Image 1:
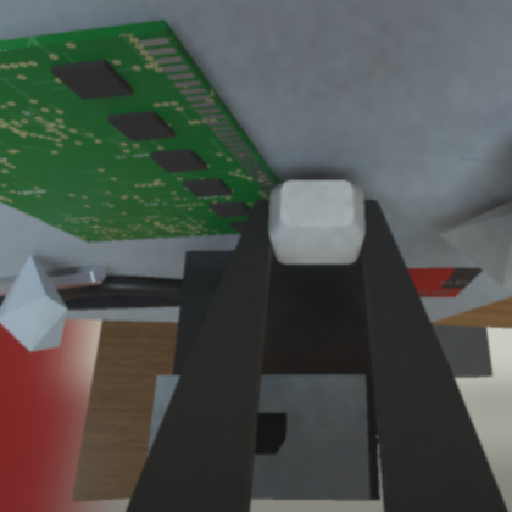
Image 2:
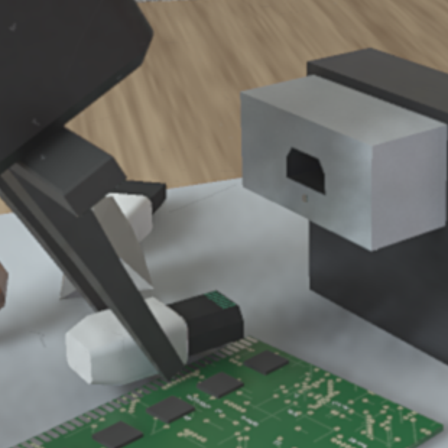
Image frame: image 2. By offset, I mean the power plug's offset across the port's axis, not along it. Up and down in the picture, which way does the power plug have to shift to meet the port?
Up
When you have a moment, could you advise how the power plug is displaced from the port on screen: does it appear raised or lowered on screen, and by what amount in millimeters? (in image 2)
Lowered, 26.3 mm
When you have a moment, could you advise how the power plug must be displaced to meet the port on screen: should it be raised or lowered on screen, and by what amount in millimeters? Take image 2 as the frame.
Raised, 26.3 mm
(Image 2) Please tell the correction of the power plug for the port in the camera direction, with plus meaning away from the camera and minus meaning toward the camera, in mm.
-31.1 mm
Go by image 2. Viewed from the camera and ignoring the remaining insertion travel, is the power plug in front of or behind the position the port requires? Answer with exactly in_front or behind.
behind
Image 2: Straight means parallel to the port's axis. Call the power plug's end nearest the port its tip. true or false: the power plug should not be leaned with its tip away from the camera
false
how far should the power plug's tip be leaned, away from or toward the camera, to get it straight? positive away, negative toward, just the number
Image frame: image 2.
+3°
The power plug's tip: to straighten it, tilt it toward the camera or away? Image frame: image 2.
Away, by 3°.
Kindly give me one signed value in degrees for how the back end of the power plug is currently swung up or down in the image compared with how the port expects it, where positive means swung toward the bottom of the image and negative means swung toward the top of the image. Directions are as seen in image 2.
-2°
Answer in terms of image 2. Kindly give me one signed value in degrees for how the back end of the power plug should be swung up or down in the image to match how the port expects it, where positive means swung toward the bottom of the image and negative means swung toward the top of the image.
+2°
